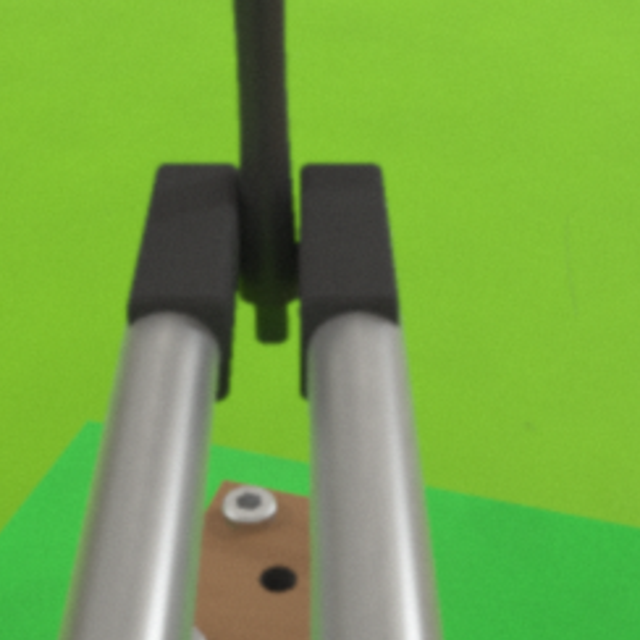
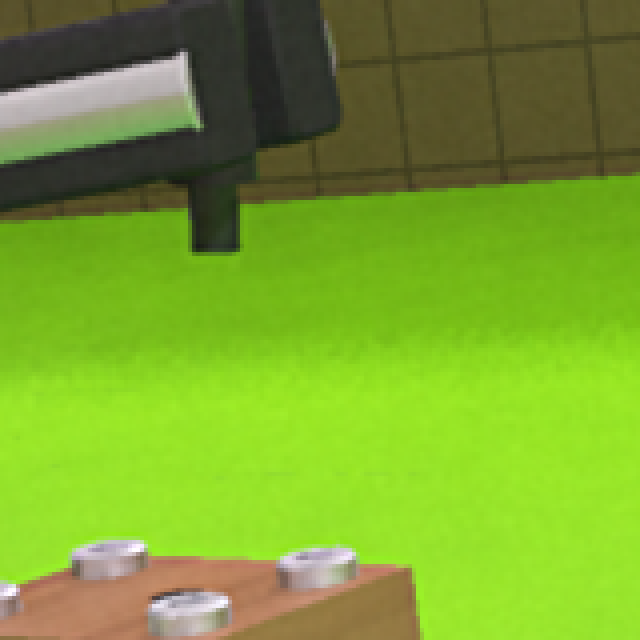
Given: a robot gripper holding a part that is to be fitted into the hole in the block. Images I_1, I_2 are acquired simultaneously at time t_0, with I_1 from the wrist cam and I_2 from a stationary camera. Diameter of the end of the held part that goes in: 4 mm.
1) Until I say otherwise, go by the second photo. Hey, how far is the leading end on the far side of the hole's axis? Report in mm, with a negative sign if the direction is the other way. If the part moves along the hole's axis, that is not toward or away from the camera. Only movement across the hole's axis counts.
-3.0
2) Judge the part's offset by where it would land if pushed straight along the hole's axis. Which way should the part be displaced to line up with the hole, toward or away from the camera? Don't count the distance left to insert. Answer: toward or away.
away
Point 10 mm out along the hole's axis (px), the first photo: (277, 508)
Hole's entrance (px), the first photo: (278, 579)
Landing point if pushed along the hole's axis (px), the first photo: (274, 533)
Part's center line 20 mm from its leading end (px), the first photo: (265, 172)
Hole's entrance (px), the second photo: (177, 595)
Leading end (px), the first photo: (272, 337)
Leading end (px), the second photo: (215, 251)
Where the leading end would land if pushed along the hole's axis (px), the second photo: (265, 590)
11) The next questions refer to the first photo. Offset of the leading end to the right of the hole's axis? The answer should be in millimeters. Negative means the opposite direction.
-0.5
